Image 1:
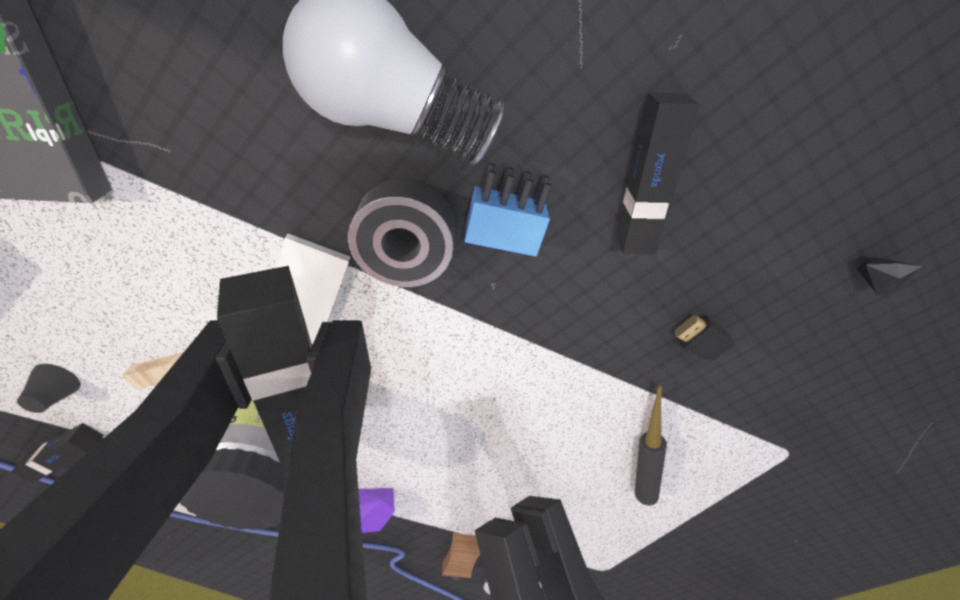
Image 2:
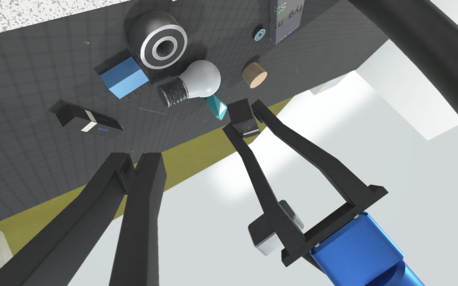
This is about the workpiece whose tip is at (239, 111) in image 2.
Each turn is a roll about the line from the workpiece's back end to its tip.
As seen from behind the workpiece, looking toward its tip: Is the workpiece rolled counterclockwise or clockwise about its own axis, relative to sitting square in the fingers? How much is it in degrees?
22° counterclockwise
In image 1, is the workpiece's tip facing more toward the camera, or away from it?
away
